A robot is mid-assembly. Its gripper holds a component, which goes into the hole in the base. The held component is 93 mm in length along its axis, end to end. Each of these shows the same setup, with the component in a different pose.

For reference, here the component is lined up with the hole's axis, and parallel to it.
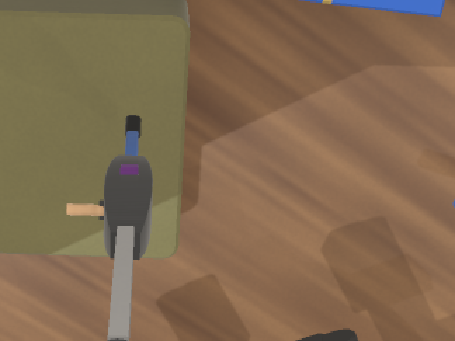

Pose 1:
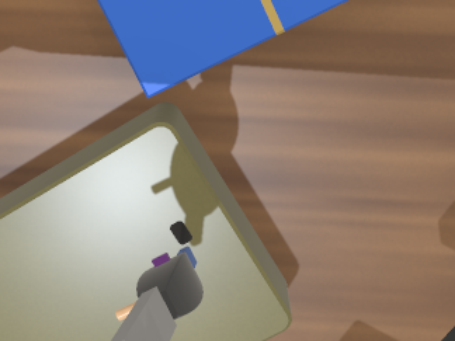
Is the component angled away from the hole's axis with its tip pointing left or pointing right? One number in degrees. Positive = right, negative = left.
+5.4
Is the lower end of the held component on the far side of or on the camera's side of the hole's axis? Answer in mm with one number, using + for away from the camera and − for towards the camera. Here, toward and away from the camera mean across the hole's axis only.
+3
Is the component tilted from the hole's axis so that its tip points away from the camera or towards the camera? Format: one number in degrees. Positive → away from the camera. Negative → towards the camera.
+10.2
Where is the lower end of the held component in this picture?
(188, 256)

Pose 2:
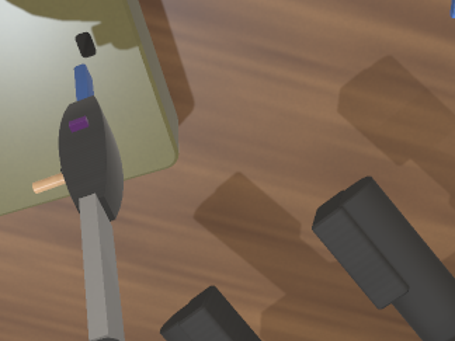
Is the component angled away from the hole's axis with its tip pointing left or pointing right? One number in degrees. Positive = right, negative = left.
-8.8
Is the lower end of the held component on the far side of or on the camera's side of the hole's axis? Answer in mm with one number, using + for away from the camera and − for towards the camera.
+1
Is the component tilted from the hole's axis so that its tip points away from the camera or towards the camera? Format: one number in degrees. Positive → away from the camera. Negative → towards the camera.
-7.7
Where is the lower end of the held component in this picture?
(83, 73)

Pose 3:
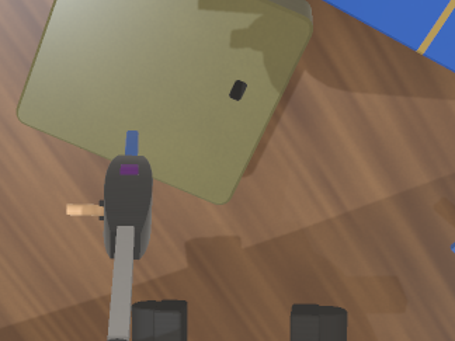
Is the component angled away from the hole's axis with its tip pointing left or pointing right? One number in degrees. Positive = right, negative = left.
-6.9
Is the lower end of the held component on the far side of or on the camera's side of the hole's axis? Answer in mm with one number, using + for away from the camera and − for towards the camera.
-3
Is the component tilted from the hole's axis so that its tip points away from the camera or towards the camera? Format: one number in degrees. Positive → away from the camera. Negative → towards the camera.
-1.0
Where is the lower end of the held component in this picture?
(132, 139)

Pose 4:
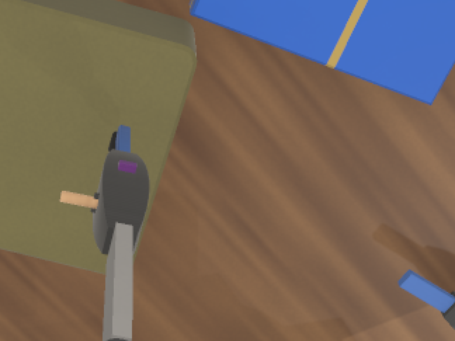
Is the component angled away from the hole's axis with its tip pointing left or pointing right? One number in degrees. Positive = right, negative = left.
-1.4
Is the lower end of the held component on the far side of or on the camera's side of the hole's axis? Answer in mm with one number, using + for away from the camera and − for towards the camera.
-3
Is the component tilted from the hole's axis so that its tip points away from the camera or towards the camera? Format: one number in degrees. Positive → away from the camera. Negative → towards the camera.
-0.6
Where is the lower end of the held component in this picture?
(122, 135)

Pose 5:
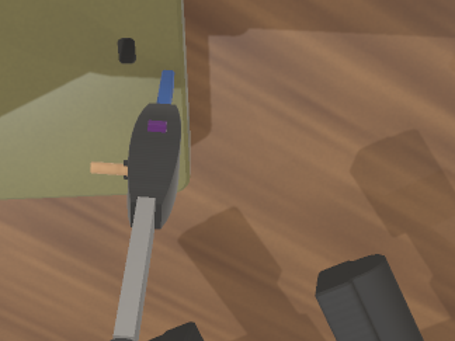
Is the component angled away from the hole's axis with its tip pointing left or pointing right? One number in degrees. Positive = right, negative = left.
+2.6
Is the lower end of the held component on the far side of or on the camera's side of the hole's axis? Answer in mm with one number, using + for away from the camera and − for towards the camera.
+5
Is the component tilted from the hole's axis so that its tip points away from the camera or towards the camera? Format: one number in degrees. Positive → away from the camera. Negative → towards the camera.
-7.0
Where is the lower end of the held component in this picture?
(168, 79)
